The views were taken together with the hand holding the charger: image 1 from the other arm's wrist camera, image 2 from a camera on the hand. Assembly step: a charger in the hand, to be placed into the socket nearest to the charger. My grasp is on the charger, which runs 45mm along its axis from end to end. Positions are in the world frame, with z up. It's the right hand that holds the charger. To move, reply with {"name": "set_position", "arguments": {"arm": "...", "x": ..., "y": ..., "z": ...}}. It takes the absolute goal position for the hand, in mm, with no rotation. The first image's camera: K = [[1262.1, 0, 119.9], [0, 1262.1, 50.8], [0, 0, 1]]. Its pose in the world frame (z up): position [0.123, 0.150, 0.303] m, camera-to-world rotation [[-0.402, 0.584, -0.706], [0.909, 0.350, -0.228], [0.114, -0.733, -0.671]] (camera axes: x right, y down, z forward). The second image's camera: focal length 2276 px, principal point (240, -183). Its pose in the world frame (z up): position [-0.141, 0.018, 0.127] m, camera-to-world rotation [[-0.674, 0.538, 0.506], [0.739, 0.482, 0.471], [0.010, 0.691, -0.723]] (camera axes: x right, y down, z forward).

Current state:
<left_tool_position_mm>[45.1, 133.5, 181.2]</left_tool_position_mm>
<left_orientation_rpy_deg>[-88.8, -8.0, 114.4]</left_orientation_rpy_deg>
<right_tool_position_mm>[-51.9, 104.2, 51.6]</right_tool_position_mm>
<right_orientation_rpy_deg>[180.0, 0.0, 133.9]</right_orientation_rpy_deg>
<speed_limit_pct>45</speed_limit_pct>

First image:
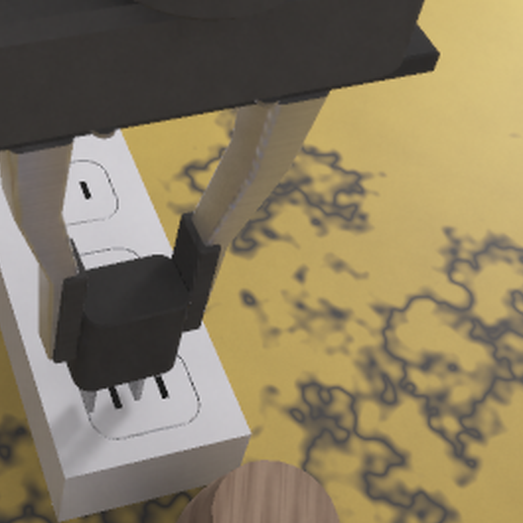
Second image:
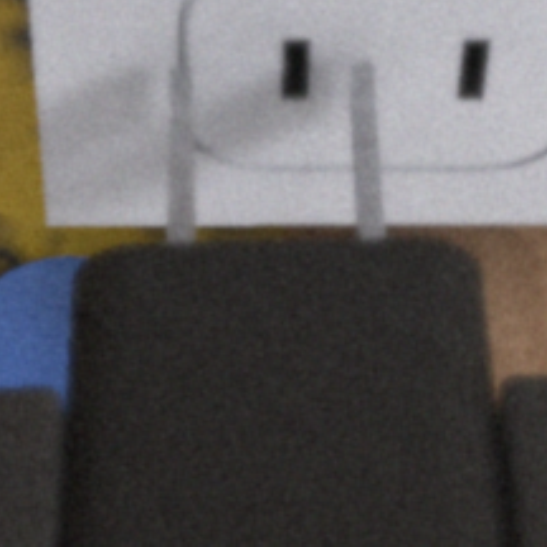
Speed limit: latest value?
45%
